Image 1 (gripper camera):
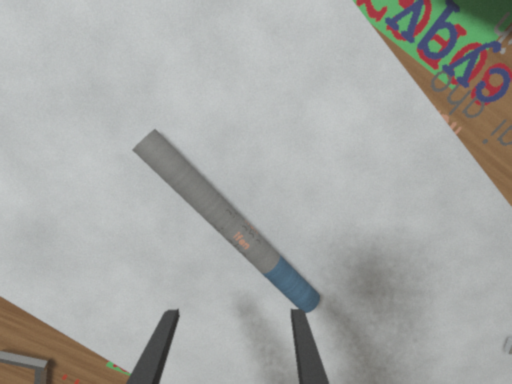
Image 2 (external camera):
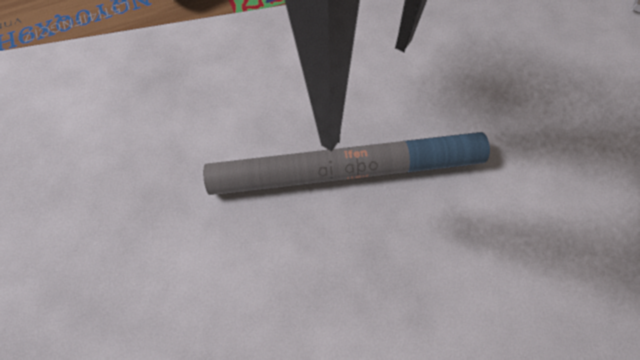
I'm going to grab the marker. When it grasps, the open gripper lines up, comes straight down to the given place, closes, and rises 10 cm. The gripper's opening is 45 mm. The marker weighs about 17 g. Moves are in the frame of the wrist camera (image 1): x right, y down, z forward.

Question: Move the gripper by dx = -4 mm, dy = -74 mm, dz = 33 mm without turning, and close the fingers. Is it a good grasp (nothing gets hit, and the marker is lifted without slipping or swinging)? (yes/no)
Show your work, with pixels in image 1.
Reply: Open fingertips: (187, 142) and (275, 141)
Their height above the table: 8 mm
Way in: clear.
Between the pads: nothing. They close 10 mm to the side of it.
Answer: no
